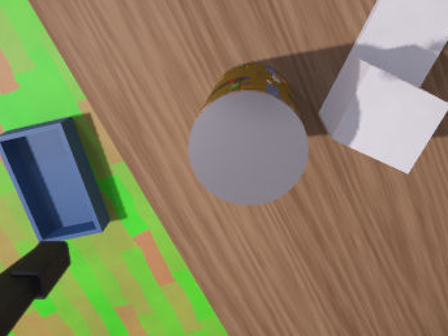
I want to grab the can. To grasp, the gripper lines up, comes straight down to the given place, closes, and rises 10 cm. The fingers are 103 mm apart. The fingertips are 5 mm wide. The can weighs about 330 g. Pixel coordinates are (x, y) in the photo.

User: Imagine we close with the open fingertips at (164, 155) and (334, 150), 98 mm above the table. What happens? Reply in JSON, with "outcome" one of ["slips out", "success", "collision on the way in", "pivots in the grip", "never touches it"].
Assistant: {"outcome": "success"}
